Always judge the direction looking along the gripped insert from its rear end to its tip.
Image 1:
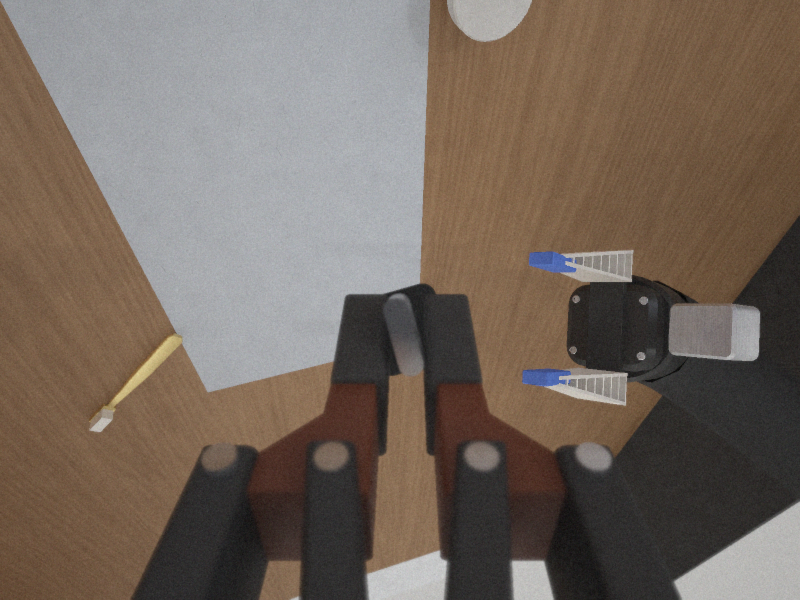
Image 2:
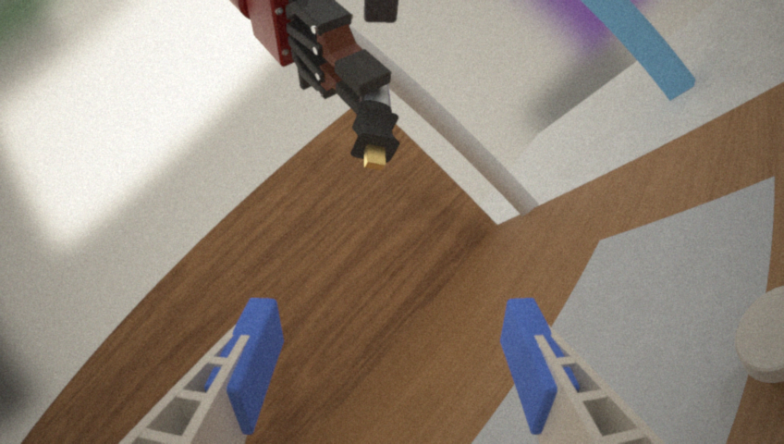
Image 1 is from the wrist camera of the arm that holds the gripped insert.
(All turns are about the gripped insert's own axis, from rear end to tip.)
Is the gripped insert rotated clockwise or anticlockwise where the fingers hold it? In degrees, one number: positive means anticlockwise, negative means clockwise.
+15.9
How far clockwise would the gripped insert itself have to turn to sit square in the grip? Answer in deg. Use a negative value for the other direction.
+15.9
